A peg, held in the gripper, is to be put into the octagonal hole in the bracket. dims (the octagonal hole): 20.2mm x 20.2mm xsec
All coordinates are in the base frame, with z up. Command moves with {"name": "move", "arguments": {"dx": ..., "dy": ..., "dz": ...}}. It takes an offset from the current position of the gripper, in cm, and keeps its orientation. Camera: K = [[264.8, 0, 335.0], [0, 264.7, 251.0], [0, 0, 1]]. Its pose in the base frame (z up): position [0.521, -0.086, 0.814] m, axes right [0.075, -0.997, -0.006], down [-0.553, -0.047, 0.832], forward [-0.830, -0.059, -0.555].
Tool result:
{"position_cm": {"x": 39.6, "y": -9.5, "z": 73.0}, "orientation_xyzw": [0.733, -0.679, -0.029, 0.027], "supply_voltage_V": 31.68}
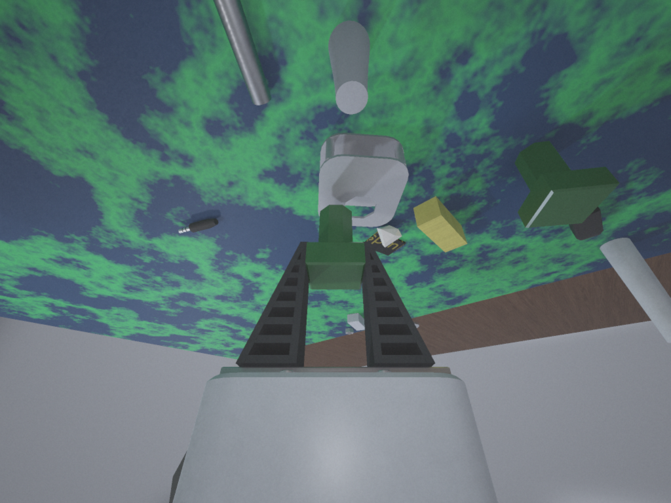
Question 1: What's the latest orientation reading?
[0.733, -0.679, -0.029, 0.027]
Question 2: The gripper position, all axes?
{"x": 39.6, "y": -9.5, "z": 73.0}
